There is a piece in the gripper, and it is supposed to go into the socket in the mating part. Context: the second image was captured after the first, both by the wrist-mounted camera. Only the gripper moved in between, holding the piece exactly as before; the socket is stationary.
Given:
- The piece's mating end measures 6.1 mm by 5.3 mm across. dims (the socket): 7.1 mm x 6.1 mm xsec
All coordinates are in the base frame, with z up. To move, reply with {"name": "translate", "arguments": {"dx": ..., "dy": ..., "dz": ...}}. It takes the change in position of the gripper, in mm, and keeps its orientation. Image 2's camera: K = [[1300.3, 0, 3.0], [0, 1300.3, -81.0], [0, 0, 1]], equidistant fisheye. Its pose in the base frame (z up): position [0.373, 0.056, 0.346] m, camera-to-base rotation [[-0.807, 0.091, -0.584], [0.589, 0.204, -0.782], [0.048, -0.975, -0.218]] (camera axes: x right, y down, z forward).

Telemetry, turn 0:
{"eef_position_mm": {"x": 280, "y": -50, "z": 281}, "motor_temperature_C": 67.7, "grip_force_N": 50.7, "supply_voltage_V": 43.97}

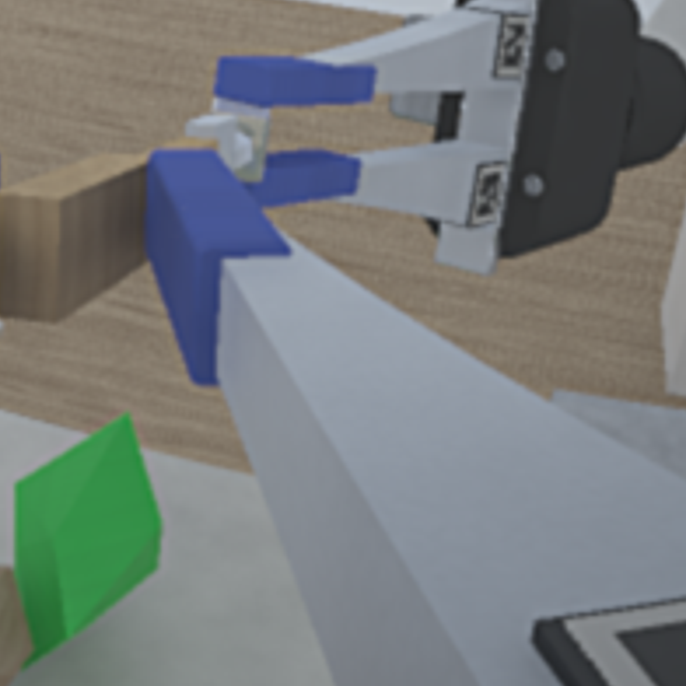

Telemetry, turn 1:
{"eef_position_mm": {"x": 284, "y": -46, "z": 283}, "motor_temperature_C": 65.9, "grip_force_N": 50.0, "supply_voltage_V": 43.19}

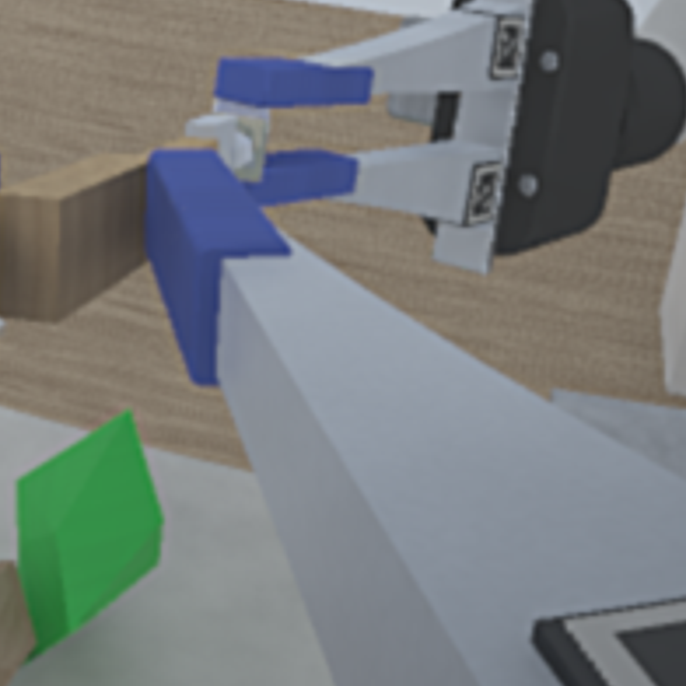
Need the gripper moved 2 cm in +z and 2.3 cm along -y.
{"name": "translate", "arguments": {"dx": 0, "dy": -23, "dz": 20}}
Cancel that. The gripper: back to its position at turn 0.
{"name": "translate", "arguments": {"dx": -4, "dy": -4, "dz": -2}}
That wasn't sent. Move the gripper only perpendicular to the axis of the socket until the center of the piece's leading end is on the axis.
{"name": "translate", "arguments": {"dx": 1, "dy": 1, "dz": -4}}
